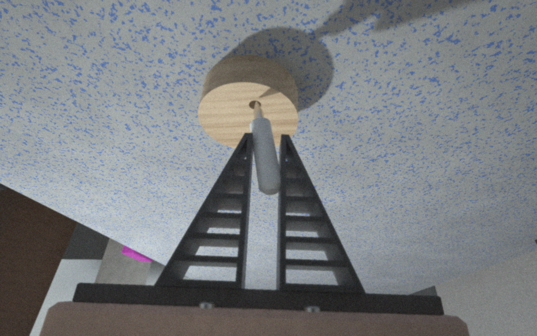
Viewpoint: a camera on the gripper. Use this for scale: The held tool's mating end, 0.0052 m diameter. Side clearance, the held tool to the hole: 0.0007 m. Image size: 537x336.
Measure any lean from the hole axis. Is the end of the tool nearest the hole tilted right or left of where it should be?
left
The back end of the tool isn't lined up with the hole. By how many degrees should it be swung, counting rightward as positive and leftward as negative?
-10.1°
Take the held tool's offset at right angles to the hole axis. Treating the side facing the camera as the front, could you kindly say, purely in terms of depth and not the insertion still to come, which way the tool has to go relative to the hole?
Toward the back
